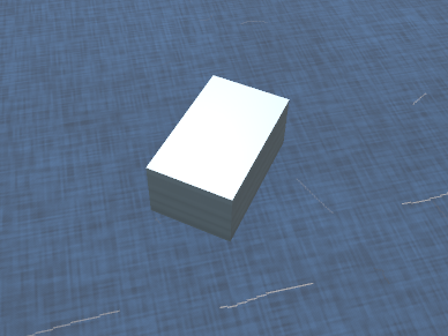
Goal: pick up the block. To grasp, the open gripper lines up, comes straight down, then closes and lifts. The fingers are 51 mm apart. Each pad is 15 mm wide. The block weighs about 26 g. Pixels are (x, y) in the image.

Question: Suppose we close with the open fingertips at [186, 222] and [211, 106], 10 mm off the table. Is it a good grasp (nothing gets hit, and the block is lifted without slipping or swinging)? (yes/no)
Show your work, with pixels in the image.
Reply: Way in: a finger hits the block at [222, 83].
Answer: no
